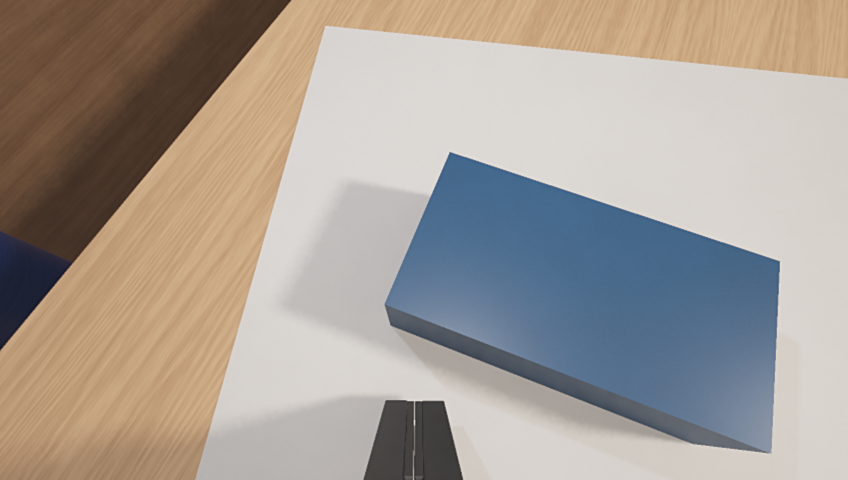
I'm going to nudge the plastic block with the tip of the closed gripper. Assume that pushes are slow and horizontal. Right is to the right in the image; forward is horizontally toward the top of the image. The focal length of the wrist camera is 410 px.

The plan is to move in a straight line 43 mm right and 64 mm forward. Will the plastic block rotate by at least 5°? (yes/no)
yes

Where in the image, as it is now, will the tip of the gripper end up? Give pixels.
[521, 258]

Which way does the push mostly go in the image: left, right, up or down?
up

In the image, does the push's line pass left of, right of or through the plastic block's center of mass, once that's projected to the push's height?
Left of it

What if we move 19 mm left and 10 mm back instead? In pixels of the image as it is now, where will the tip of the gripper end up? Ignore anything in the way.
[356, 464]

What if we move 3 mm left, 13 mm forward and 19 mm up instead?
[404, 391]
